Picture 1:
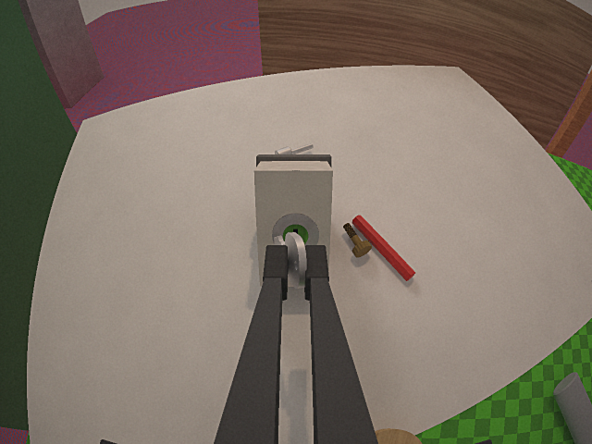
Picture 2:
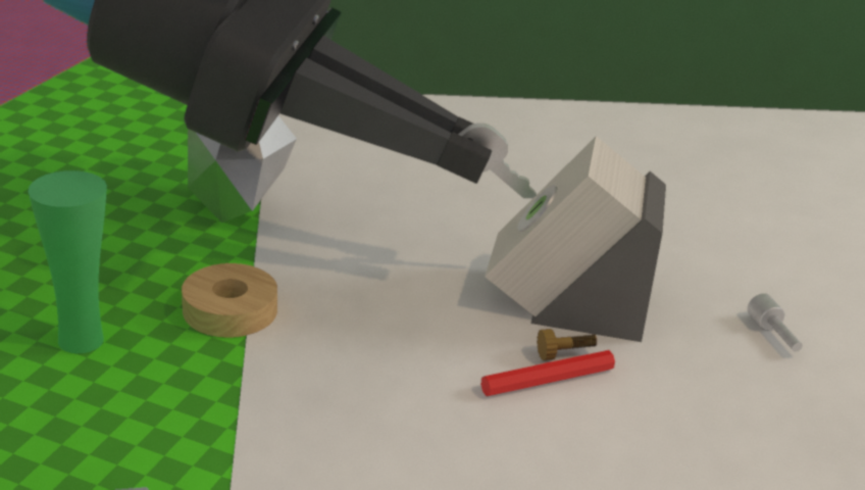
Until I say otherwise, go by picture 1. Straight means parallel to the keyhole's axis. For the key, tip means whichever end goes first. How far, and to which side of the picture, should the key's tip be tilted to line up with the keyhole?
15.4° to the right
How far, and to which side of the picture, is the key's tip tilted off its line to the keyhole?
15.4° to the left
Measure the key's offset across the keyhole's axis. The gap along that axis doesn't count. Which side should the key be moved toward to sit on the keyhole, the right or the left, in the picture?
right
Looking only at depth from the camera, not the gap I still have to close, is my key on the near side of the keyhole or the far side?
It's on the far side.
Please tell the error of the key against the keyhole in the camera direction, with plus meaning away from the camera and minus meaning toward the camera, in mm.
+2.0 mm
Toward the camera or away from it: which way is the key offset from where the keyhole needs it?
Away
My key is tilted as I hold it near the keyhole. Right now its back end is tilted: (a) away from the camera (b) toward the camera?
b
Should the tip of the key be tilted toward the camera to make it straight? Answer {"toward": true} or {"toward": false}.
{"toward": true}
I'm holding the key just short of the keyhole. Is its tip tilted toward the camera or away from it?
Away from the camera.
